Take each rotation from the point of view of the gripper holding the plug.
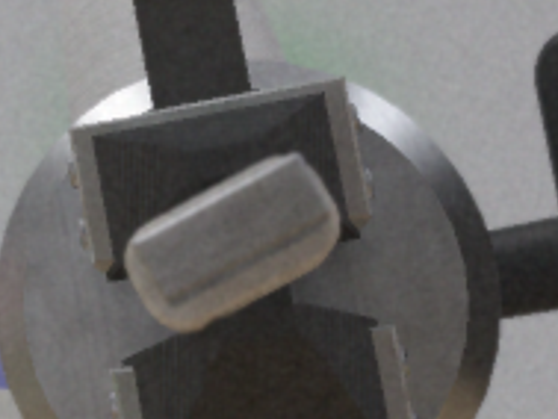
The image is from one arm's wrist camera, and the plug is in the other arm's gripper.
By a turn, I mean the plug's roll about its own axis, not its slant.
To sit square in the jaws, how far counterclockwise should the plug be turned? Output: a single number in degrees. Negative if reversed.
19
